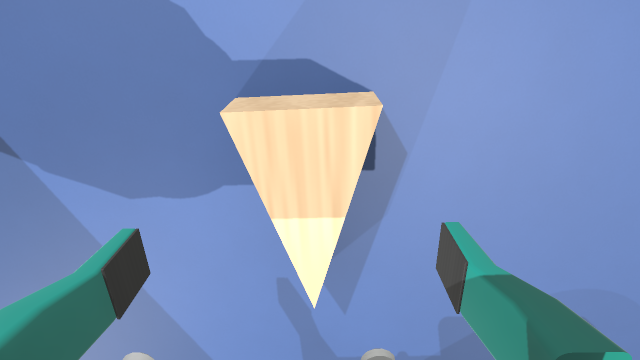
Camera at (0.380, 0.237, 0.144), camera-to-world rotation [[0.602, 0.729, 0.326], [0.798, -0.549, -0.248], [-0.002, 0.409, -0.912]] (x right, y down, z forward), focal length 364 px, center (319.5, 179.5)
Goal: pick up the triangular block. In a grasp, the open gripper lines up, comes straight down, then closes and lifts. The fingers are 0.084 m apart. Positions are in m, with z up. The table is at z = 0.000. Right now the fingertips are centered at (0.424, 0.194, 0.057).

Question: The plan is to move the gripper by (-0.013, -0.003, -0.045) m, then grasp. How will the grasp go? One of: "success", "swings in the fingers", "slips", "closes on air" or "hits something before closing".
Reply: success

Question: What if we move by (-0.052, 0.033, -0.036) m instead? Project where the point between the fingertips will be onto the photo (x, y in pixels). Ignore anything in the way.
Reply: (277, 12)

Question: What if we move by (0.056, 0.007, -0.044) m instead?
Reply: (390, 266)
